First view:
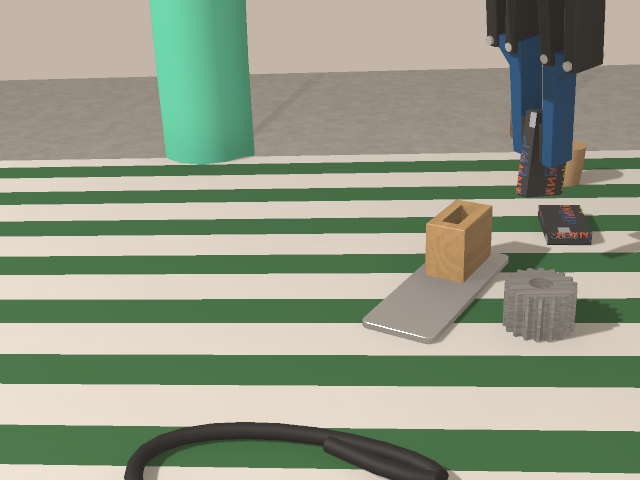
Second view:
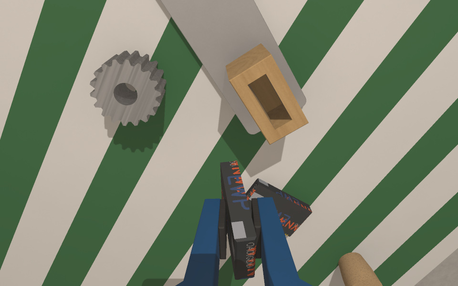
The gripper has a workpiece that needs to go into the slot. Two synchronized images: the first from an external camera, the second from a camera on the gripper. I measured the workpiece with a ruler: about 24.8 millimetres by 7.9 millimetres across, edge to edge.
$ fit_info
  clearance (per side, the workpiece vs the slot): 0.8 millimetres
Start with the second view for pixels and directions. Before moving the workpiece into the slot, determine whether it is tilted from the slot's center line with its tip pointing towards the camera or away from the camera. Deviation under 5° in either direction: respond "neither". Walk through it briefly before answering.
If it were straight, the workpiece would be seen about 33° from end-on
It's seen about 43° from end-on
Its rear end leans 43 - 33 = 10° away from the camera, so its tip points towards the camera
Answer: towards

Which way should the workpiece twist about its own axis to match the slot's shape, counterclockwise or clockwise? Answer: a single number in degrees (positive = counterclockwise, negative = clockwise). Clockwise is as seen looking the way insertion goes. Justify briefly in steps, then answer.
Across its tip, its midline runs from (222, 181) to (235, 179)
Matched to the slot, that would run from (223, 183) to (234, 177)
So it's rolled about 30° clockwise
Answer: 30

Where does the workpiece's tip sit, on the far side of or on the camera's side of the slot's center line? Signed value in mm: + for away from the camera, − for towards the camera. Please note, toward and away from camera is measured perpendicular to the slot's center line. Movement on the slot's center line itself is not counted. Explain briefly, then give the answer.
The second view: tip at (228, 180), slot at (270, 102)
The first view: tip at (539, 194), slot at (460, 214)
Let g be the gap along the axis, d the offset away from the second view's camera, and s the offset to the right in the second view
s ≈ -28.5 mm
In the second view it looks 23.3 mm out along the axis: 0.38 g + 0.9 d + 0.24 s = 23.3
In the first view it looks 11.0 mm out along the axis: 0.93 g + 0.29 d + 0.24 s = 11.0
Solving: g = 10.1 mm, d = 29.2 mm
Answer: 29.2

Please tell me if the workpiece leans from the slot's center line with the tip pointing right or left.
left

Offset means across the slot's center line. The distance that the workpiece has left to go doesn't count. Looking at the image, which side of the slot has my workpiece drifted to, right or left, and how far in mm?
Left, 28.5 mm

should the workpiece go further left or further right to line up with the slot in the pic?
further right
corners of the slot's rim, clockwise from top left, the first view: (441, 221), (461, 204), (477, 207), (458, 224)
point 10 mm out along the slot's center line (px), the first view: (460, 196)
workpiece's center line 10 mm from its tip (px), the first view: (541, 176)
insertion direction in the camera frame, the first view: [0.04, 0.91, 0.40]
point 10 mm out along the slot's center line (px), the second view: (274, 110)
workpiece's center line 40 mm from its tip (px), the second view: (243, 250)
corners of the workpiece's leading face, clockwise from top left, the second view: (221, 162), (235, 161), (235, 197), (223, 198)
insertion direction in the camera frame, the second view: [-0.06, -0.45, 0.89]
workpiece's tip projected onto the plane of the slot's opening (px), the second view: (227, 169)
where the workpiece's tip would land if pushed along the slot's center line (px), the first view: (537, 212)
